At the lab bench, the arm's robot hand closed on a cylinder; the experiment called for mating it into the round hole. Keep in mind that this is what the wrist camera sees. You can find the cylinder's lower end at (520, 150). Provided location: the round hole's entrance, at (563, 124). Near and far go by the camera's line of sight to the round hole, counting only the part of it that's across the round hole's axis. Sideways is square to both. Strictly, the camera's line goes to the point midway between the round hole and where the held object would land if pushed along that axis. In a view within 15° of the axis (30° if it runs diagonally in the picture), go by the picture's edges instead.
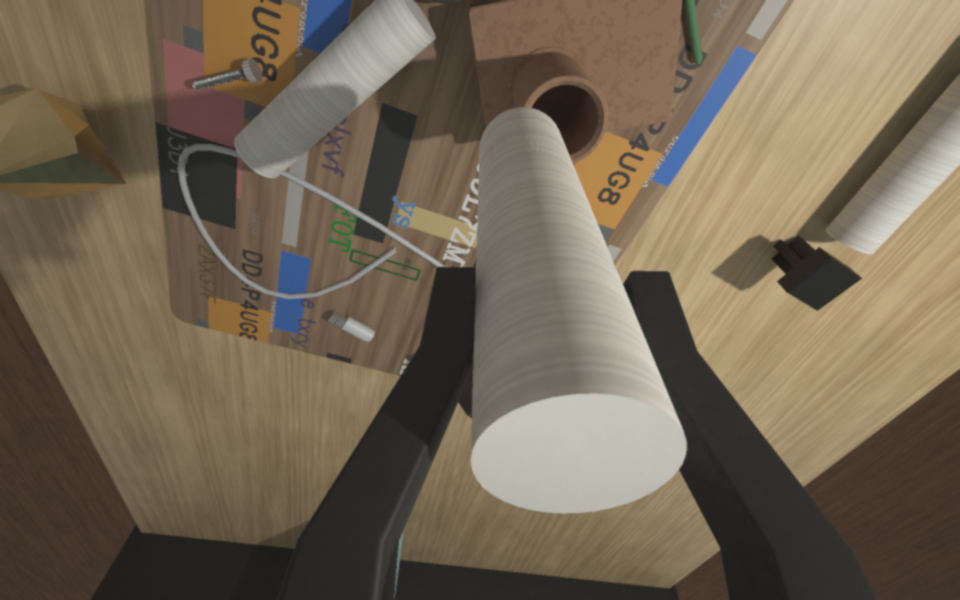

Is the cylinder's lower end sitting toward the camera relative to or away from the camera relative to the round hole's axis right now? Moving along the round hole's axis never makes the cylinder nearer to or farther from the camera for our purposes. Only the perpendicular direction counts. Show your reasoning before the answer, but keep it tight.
Tip at (520, 150), round hole at (563, 124)
Gap along the axis ≈ 34.0 mm
Pushed straight in, it lands at (515, 122)
Its miss has a component of 19.6 px toward the camera
Scale that way ≈ 2.32 px/mm
Offset = 19.6 / 2.32 = 8.4 mm
Answer: toward

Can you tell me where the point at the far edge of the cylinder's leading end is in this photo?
(533, 186)

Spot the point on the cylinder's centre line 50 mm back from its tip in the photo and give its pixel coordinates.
(531, 214)

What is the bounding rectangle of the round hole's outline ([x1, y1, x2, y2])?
[527, 85, 599, 158]

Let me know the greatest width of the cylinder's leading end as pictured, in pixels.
84 px

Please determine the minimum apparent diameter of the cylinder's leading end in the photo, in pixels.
79 px

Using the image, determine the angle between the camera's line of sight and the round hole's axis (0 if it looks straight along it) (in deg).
19 degrees

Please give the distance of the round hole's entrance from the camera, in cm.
20.7 cm

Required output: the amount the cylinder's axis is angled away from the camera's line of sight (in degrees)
20 degrees

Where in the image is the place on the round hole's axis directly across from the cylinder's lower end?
(576, 152)
